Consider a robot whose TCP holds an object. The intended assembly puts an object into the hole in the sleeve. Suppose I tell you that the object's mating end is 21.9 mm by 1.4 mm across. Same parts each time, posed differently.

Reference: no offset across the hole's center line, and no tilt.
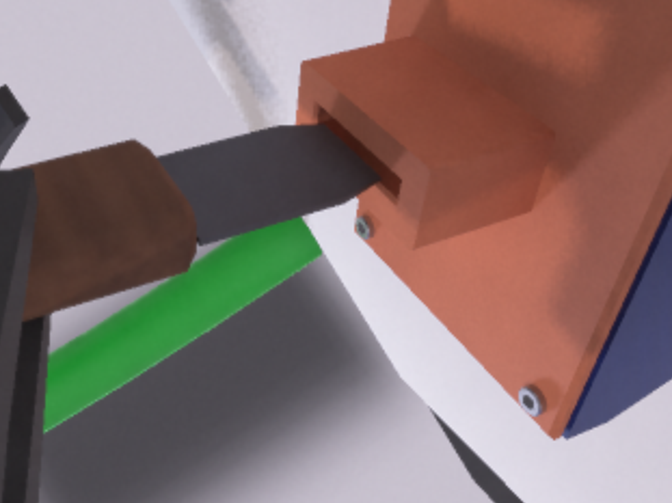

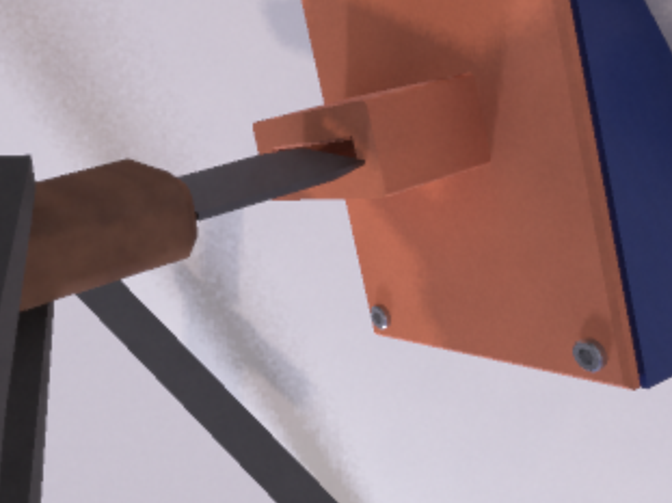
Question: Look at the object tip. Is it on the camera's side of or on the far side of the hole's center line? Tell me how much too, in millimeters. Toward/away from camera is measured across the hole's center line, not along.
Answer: camera's side, 6.5 mm
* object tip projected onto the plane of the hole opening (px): [333, 155]
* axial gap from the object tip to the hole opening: 0.2 mm

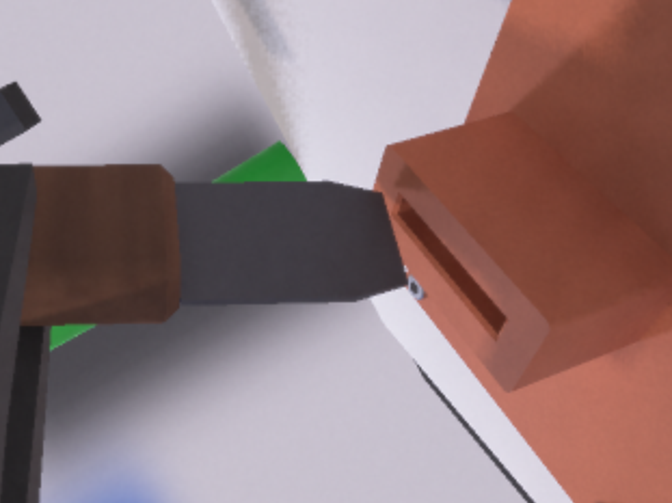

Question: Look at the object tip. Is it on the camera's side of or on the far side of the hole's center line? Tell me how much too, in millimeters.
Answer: far side, 4.1 mm

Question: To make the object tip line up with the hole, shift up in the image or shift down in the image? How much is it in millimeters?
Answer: down, 5.8 mm
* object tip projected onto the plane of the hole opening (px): [415, 230]
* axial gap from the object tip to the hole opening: 3.7 mm

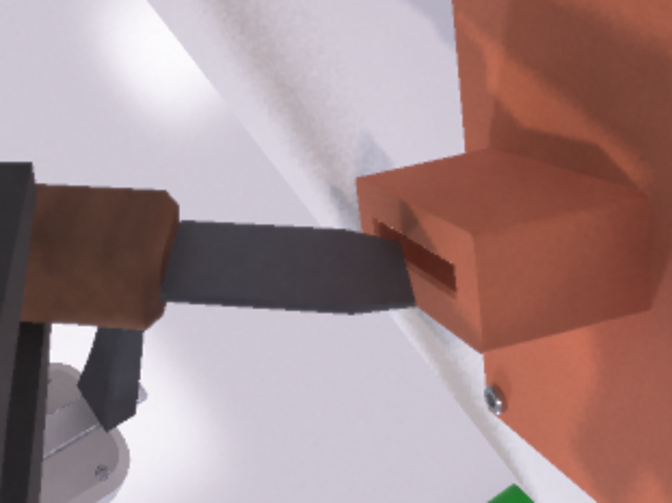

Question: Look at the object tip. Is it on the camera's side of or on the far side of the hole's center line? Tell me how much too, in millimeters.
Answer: camera's side, 4.7 mm

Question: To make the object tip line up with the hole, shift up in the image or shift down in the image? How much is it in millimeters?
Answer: up, 2.2 mm
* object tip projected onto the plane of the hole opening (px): [427, 266]
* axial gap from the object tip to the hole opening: 3.0 mm

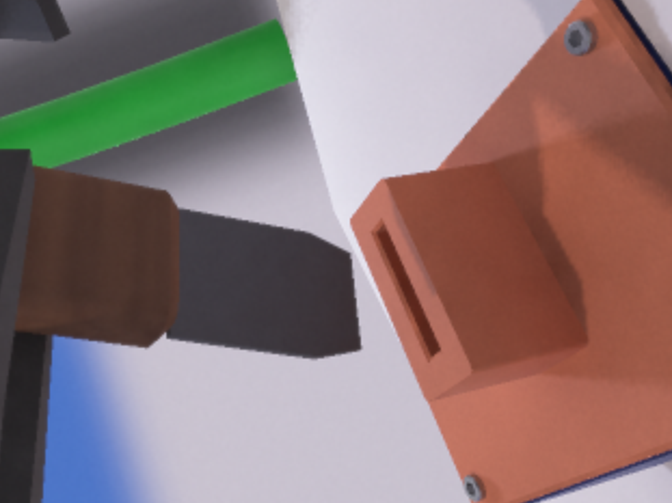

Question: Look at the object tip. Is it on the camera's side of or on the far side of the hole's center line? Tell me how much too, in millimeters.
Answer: camera's side, 4.4 mm
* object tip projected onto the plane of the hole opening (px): [419, 287]
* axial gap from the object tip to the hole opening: 12.2 mm

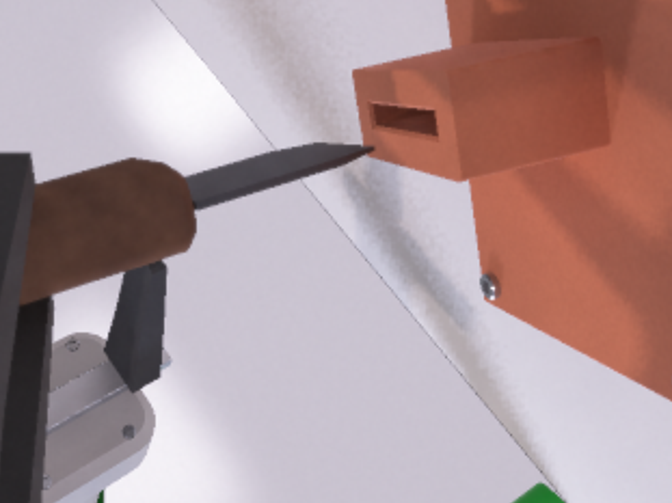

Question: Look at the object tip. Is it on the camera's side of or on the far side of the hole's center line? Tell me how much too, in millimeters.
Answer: far side, 5.6 mm

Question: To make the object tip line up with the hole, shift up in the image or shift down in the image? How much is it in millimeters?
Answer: up, 2.2 mm
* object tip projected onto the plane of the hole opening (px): [389, 135]
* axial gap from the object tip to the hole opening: 8.0 mm

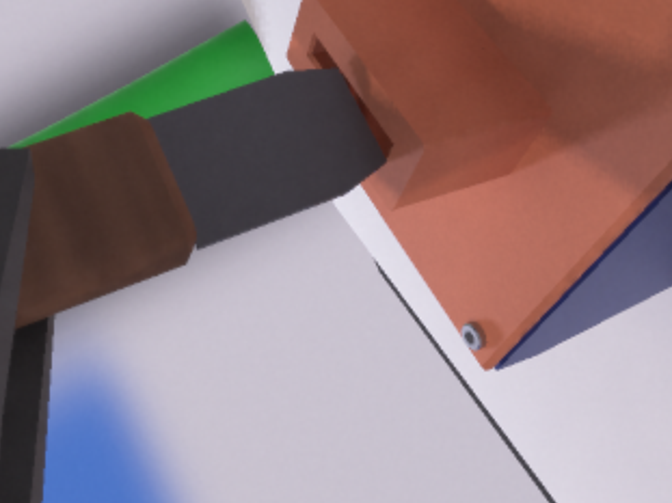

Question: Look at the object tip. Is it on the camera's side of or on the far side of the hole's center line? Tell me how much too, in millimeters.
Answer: camera's side, 3.8 mm

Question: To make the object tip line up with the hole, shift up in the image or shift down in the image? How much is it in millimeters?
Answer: up, 3.3 mm
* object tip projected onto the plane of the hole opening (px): [364, 114]
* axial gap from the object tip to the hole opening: 0.5 mm

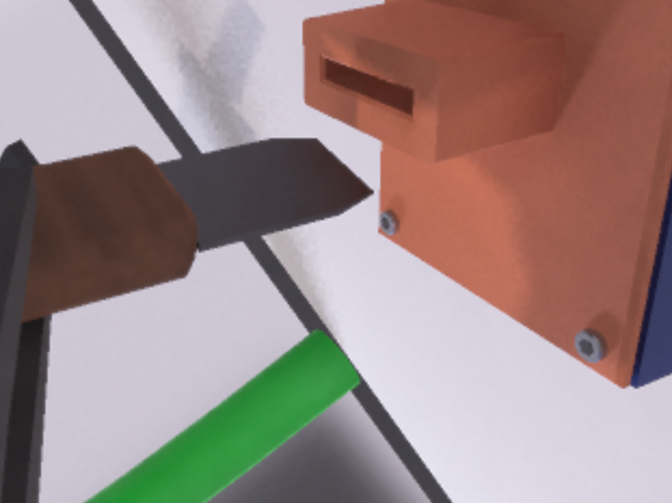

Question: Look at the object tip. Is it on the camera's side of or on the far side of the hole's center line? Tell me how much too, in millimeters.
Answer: far side, 5.6 mm

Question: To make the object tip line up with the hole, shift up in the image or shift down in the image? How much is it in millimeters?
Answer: up, 12.0 mm
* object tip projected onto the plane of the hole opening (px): [360, 160]
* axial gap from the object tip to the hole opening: 3.4 mm
